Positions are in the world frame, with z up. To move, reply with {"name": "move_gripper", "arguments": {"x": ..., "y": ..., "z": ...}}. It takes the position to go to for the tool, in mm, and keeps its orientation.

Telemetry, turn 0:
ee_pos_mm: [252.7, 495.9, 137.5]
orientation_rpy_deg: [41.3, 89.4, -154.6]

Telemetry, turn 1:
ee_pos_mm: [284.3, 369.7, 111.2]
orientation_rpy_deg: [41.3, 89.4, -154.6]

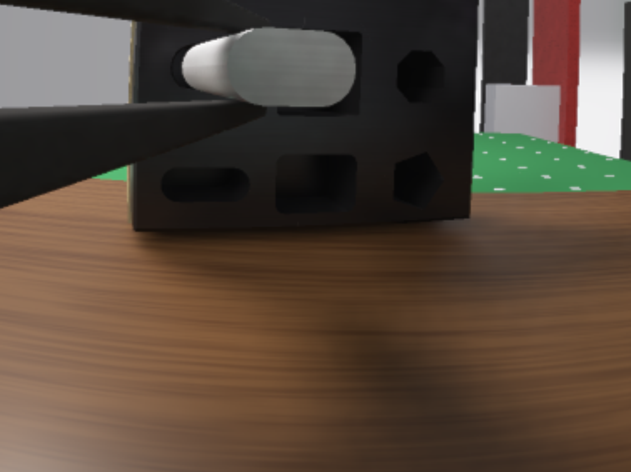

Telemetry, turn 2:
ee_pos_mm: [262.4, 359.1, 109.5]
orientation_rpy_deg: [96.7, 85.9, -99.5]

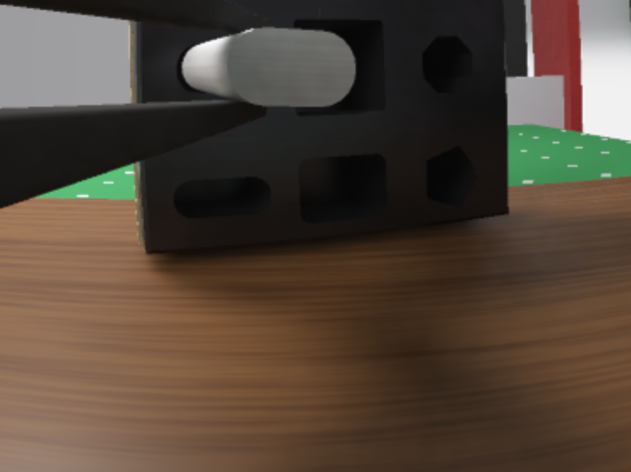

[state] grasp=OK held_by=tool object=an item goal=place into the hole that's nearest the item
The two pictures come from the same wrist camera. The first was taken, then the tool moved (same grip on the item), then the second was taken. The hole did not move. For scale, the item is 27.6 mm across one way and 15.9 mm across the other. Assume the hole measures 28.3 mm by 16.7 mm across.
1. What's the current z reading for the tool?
109.5
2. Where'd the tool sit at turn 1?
[284.3, 369.7, 111.2]
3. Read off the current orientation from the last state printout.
[96.7, 85.9, -99.5]
